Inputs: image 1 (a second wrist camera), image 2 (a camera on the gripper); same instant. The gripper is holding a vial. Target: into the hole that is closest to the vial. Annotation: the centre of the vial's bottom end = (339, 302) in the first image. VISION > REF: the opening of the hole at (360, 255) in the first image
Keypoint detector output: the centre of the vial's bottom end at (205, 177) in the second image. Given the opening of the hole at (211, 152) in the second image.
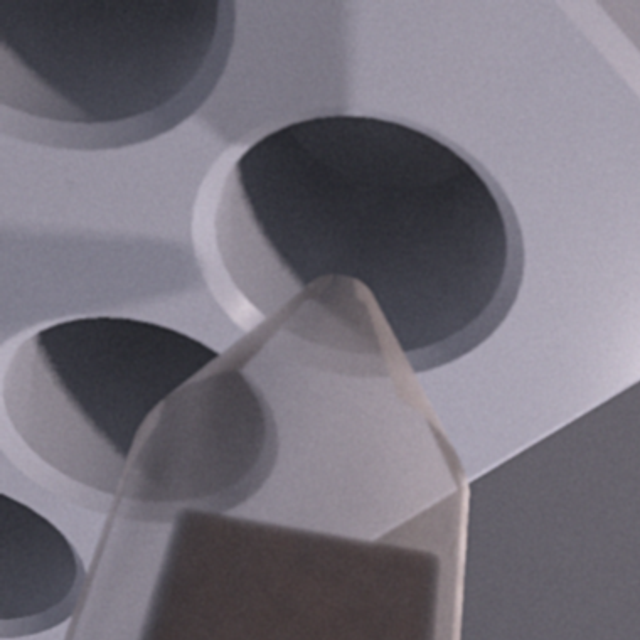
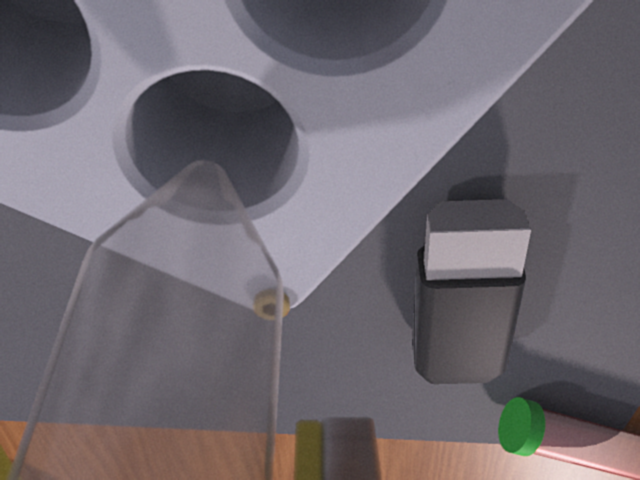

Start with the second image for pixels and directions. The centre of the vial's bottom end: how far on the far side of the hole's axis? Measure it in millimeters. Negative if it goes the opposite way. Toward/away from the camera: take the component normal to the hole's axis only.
-0.9
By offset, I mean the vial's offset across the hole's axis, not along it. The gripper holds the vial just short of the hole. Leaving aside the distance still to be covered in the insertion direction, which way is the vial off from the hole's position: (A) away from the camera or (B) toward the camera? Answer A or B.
B
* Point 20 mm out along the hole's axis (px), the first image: (329, 417)
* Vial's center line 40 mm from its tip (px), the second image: (155, 435)
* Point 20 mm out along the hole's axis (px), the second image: (193, 248)
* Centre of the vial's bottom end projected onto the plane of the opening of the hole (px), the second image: (211, 147)
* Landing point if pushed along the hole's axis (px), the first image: (349, 252)
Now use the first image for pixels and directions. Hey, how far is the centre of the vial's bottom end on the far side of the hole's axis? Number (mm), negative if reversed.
-0.1
